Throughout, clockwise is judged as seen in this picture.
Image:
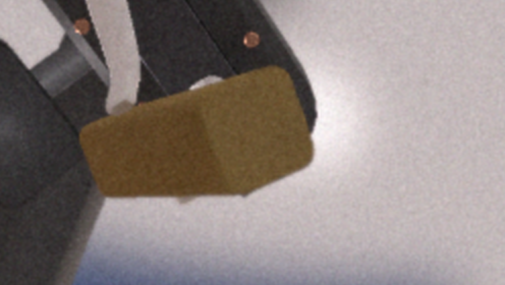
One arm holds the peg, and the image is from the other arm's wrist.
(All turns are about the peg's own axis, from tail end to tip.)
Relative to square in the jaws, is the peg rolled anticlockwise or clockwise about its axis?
clockwise
